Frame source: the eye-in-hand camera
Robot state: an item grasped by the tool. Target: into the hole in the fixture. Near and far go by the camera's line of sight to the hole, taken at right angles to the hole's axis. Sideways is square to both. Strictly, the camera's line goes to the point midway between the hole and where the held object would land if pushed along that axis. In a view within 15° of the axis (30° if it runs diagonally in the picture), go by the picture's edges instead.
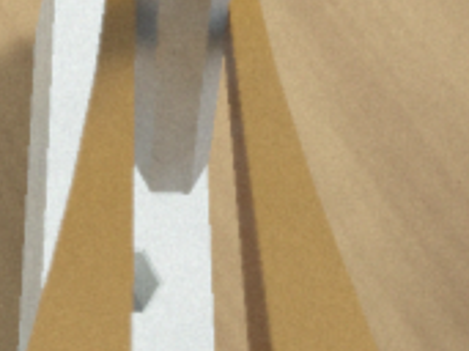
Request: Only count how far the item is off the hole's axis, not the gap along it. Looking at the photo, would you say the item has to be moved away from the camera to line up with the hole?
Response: No

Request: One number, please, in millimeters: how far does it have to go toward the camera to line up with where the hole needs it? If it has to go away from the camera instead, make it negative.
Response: +0.8 mm

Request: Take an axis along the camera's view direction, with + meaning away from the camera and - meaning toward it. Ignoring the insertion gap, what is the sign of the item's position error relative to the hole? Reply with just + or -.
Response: +

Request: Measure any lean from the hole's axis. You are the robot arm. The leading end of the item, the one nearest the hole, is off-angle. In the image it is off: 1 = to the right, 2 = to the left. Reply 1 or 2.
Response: 1

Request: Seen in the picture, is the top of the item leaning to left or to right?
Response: left

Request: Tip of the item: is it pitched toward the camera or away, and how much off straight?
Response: Away, 9.6°
